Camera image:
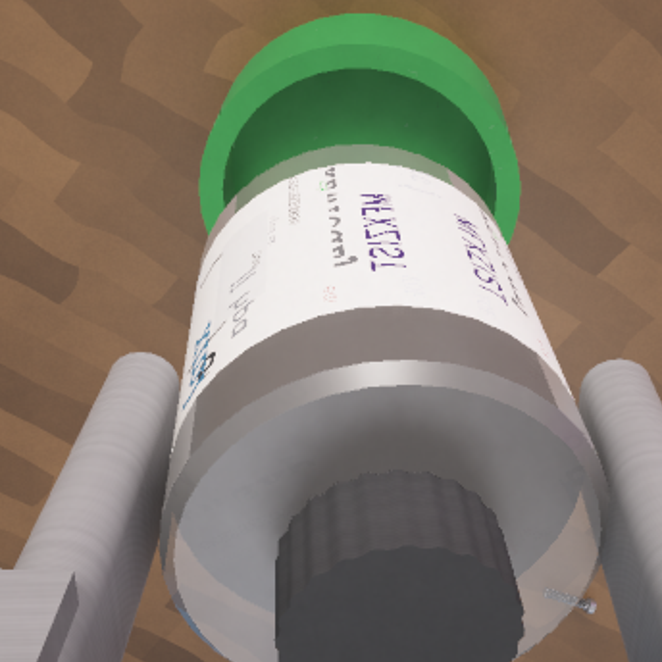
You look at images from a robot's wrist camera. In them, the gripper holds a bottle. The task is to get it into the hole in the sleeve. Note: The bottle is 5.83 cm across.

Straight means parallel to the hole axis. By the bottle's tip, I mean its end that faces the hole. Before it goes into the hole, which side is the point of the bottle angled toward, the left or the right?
It's angled toward the left.

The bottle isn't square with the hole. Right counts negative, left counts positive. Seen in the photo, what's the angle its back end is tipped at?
-6°

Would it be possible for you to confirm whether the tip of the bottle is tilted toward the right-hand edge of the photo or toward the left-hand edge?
It is tilted toward the left-hand edge.

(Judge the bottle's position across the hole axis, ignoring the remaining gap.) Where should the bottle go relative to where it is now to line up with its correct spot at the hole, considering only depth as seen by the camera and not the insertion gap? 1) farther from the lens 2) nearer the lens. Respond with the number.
1

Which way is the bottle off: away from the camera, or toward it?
toward
